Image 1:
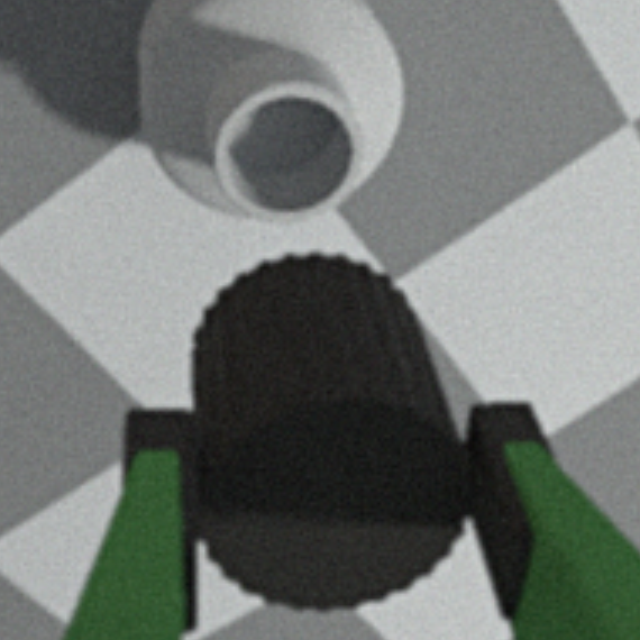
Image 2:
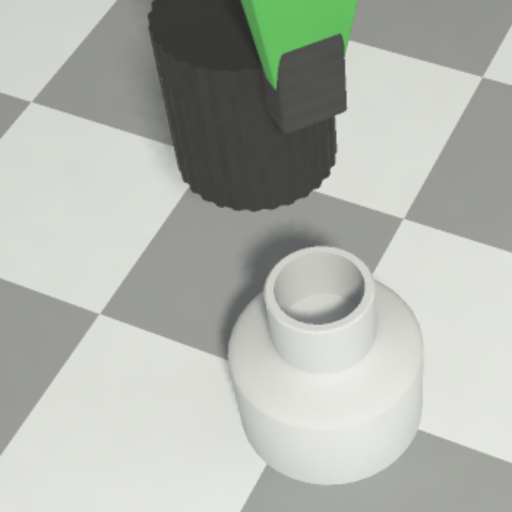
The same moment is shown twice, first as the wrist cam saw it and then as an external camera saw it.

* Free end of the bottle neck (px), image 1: [290, 155]
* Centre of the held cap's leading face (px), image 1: [306, 354]
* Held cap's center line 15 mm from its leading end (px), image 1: [321, 430]
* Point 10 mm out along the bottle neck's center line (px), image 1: [299, 185]
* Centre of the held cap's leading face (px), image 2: [257, 153]
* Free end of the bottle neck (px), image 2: [319, 287]
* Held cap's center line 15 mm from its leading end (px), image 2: [248, 84]
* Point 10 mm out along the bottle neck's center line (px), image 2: [316, 255]
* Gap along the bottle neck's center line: 39.2 mm
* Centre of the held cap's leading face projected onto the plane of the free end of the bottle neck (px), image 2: [278, 293]
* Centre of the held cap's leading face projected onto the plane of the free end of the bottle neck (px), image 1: [270, 204]
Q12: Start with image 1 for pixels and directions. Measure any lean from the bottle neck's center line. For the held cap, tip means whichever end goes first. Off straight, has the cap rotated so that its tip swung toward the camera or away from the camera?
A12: Away from the camera
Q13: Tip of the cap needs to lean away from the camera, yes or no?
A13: No
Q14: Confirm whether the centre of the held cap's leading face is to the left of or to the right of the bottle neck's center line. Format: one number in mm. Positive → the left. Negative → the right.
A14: 4.8
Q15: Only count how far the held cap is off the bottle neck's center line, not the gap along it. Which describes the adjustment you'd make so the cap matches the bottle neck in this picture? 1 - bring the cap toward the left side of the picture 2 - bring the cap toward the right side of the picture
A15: 2
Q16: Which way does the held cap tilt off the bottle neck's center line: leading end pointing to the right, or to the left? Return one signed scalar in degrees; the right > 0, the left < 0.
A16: 1
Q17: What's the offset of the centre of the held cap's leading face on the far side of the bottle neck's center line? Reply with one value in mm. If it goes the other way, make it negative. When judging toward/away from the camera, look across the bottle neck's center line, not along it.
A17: 6.8
